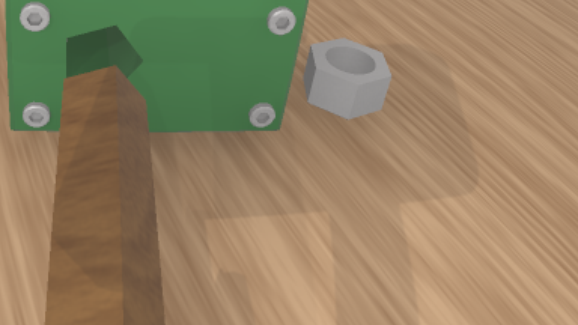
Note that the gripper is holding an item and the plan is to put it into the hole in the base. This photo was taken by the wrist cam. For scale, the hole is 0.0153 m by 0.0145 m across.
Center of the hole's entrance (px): (100, 60)
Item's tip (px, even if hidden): (101, 98)
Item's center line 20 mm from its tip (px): (100, 179)
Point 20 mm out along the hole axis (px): (105, 126)
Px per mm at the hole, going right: 5.3
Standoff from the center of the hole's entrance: 11.3 mm
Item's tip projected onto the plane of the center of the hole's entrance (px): (98, 63)
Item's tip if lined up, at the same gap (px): (103, 95)
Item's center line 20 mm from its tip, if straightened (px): (105, 176)
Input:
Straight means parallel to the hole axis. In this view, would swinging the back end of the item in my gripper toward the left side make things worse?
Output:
Yes
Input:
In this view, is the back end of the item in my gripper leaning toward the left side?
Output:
Yes
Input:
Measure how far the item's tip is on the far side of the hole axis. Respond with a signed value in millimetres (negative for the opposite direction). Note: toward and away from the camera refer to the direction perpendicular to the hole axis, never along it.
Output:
0.6
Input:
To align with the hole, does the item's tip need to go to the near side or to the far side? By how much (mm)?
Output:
Near side, 0.6 mm
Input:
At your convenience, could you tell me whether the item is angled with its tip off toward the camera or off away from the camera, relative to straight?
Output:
Toward
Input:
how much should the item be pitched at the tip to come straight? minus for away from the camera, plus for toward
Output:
-1.8°
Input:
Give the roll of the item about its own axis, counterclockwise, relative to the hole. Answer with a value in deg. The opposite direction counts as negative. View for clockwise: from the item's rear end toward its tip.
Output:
2.0
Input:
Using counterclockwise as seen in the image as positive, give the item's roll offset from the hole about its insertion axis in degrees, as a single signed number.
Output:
2.0
